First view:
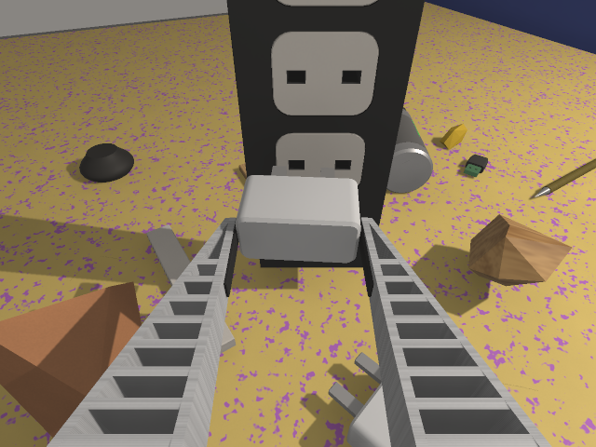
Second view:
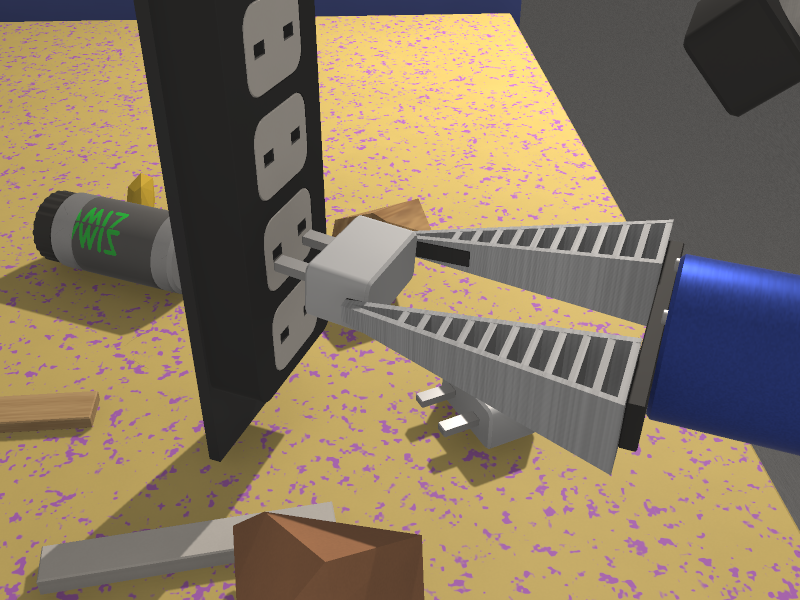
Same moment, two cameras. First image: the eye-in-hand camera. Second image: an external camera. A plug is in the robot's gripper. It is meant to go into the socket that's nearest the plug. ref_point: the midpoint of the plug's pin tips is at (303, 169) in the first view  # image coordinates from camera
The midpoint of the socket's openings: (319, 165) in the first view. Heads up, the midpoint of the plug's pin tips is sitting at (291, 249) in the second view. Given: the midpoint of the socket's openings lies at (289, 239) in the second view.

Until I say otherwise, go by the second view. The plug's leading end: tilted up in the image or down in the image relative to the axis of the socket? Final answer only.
up
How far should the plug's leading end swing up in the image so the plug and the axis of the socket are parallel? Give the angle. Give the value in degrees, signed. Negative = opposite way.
-5.5
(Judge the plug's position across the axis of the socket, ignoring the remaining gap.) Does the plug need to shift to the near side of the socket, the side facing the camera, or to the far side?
far
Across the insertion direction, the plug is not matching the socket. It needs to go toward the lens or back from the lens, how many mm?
Back from the lens, 6.7 mm.
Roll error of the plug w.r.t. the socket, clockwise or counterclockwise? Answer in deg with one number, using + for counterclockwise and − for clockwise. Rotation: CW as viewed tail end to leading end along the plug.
0.0
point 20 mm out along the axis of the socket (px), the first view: (321, 190)
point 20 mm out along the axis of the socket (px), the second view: (334, 248)
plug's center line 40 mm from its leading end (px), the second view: (381, 278)
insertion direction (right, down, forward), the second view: [-0.93, -0.21, 0.29]
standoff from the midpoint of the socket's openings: 4.8 mm
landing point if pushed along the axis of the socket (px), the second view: (281, 247)
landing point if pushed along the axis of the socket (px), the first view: (303, 164)
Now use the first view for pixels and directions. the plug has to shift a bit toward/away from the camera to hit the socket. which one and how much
away, 1.1 mm
